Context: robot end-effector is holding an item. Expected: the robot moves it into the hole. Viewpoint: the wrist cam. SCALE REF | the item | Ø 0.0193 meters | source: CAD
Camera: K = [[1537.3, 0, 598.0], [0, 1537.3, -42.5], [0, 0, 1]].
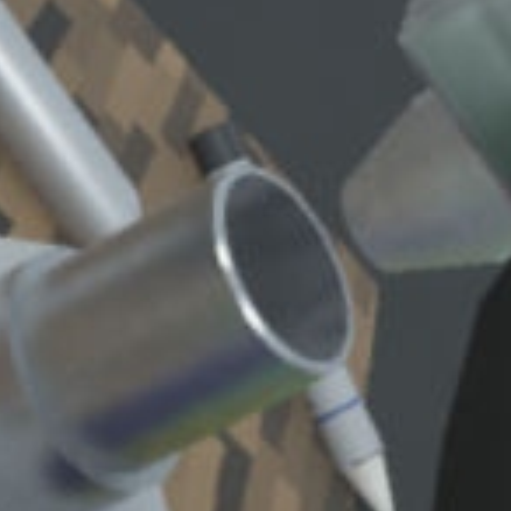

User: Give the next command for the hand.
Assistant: It's lined up and straight, so slide it straight in.

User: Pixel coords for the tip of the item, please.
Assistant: (370,226)

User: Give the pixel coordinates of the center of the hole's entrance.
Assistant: (288,266)

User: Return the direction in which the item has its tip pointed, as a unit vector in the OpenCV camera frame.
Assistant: [-0.86, 0.48, 0.19]

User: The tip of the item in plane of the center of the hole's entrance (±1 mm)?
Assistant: no

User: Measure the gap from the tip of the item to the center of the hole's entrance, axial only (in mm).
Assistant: 10.9

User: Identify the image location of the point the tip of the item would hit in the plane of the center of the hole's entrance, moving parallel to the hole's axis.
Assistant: (286,270)
